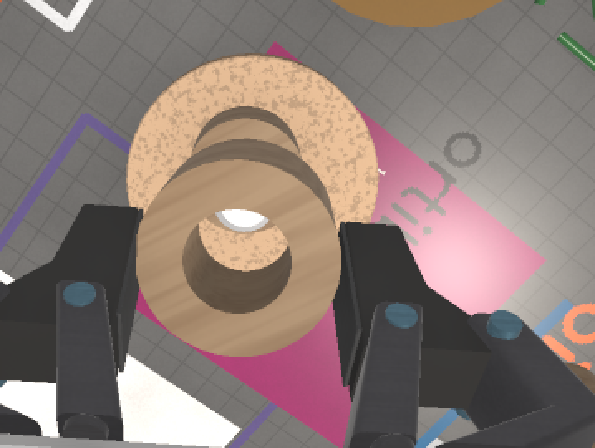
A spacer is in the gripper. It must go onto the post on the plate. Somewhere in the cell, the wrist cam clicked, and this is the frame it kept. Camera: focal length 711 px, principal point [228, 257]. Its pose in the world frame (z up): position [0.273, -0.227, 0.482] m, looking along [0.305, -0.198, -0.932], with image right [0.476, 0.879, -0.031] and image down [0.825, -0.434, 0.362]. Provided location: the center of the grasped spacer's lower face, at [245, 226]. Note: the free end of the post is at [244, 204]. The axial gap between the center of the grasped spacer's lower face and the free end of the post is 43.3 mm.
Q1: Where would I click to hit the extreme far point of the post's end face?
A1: [243, 227]
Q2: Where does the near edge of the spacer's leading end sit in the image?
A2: [248, 138]
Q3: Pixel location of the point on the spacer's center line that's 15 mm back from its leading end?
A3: [239, 250]
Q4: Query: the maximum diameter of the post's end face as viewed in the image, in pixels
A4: 48 px
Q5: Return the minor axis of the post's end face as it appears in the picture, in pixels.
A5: 46 px
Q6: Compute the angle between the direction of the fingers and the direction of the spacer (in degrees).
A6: 21°
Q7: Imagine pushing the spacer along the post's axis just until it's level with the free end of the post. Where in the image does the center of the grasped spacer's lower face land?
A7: [246, 170]
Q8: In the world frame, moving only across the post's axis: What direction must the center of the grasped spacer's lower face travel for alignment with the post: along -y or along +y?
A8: -y
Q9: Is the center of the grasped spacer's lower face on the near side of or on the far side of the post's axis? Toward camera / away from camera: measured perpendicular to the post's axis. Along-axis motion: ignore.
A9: Near side
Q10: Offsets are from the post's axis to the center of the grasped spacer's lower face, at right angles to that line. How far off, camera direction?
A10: 9 mm too close to the camera.
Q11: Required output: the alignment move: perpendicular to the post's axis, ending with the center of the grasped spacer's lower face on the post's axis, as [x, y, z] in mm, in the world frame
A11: [7.4, -4.6, 0.0]
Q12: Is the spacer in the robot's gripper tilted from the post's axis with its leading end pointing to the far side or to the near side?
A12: Far side
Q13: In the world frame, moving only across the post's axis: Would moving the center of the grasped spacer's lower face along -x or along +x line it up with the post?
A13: +x
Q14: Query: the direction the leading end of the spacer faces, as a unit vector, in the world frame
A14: [0.08, 0.02, -1.00]
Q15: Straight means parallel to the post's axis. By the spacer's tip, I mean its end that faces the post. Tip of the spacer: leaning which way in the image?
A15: Right
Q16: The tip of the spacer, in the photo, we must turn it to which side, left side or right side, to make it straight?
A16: left
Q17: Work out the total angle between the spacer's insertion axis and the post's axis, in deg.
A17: 5°
